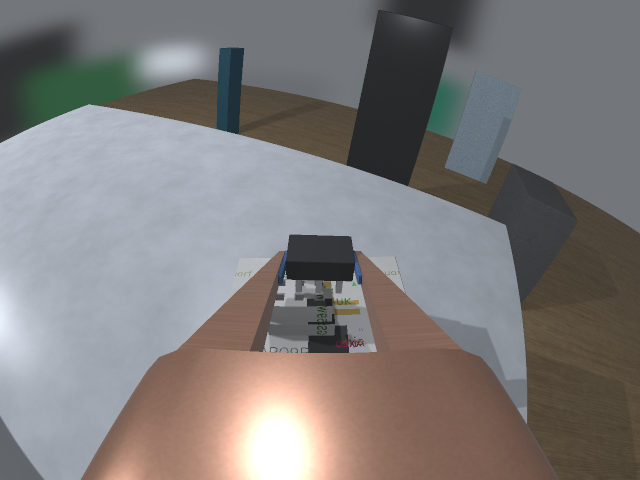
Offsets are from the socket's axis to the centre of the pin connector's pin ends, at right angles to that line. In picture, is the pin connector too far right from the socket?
Yes

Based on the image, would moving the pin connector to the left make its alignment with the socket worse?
No

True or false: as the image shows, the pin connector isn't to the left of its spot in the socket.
True

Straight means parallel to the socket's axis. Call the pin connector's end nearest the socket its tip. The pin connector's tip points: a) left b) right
a

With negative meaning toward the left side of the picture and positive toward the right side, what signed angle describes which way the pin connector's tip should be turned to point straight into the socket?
+2°

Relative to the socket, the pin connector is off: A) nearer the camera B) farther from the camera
B

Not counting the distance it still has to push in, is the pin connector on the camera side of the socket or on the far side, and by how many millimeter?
On the far side, 2 mm.
